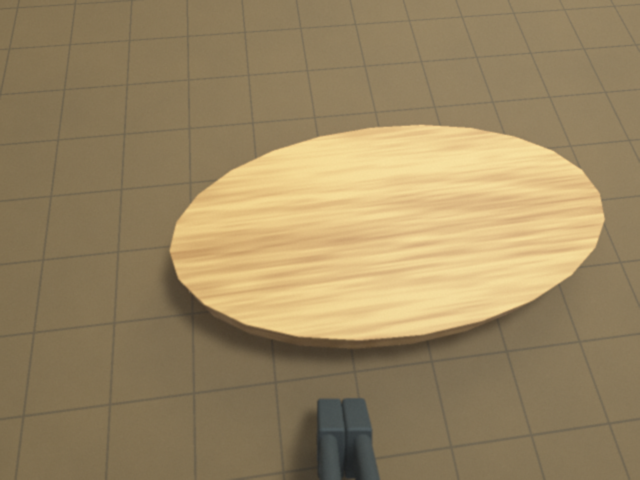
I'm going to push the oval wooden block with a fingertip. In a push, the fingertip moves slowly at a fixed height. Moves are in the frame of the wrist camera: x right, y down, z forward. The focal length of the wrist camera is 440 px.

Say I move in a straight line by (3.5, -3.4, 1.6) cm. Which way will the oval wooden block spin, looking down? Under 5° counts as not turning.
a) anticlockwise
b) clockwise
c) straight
a
